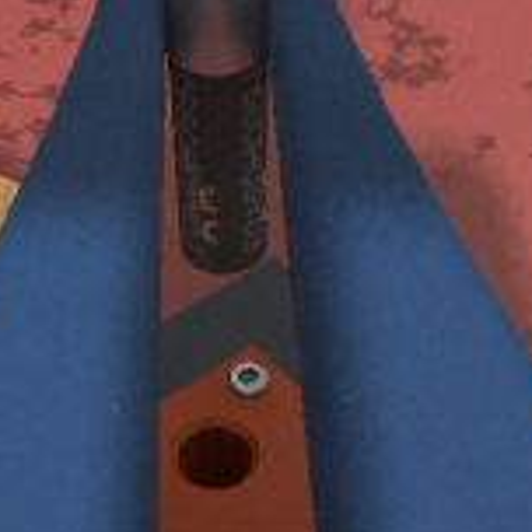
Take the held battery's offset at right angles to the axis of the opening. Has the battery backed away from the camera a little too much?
Yes

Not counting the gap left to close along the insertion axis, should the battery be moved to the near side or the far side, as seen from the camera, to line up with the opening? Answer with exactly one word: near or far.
near

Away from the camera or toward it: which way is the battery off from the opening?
away

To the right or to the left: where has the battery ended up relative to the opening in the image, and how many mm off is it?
To the right, 1.7 mm

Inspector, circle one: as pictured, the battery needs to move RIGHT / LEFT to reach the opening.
Left

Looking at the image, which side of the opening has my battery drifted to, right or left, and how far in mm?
Right, 1.7 mm
